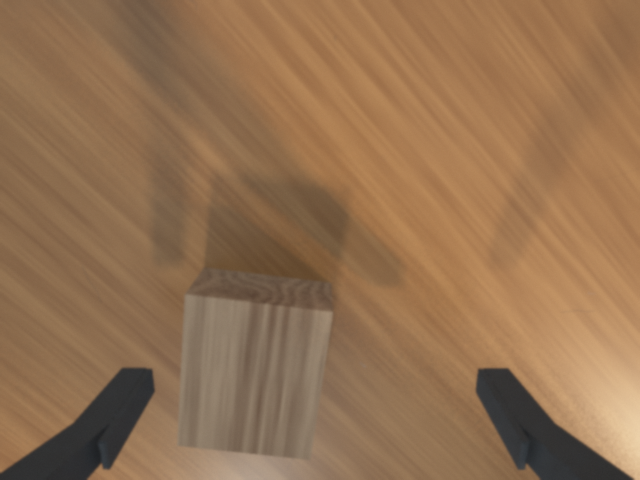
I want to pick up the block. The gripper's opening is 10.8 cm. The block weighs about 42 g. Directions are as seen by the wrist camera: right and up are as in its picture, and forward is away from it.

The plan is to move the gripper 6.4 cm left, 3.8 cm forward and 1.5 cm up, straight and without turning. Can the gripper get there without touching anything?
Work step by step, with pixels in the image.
Path of the gripper's tip: (315, 379) to (162, 316)
Height above the table: 2.5 cm to -1.5 cm
After 4.8 cm, a finger hits the table at (69, 327).
Answer: No.
